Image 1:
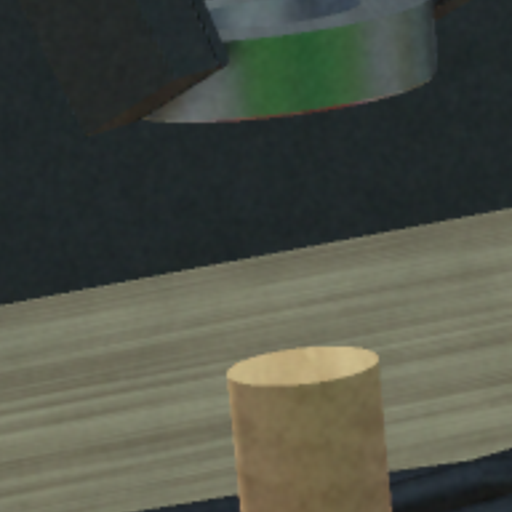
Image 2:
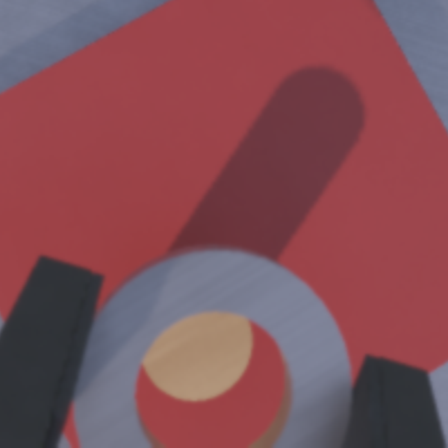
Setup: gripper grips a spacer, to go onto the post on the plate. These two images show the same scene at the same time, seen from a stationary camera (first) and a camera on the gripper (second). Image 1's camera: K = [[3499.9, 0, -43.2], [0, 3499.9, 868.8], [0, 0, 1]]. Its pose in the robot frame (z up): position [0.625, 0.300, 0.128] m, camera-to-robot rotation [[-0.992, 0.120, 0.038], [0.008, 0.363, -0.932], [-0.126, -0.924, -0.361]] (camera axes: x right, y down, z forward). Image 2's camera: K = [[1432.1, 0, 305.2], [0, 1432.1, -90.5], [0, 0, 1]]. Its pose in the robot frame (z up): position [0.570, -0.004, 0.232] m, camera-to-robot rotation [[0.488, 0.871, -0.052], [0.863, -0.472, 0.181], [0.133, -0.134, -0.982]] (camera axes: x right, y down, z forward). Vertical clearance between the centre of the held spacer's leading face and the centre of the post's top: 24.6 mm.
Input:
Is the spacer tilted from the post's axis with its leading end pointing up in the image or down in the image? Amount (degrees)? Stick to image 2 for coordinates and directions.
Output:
0°
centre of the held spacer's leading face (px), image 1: (277, 89)
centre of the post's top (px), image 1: (302, 365)
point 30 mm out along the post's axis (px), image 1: (271, 27)
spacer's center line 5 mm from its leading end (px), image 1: (271, 31)
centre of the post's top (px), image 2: (196, 342)
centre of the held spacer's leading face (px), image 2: (209, 380)
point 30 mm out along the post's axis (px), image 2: (213, 390)
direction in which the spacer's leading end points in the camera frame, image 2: [-0.13, 0.13, 0.98]
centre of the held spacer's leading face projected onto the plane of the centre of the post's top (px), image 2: (196, 342)
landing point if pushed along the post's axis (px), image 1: (302, 365)
